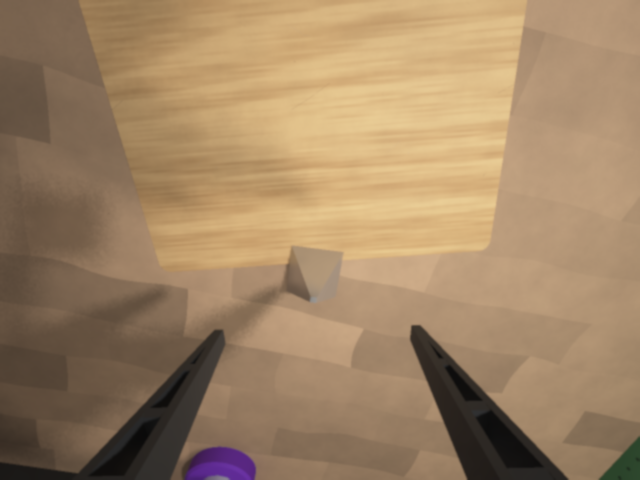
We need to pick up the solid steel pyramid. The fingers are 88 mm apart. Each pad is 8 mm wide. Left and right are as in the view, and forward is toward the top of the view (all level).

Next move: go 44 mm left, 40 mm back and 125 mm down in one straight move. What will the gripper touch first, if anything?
The solid steel pyramid
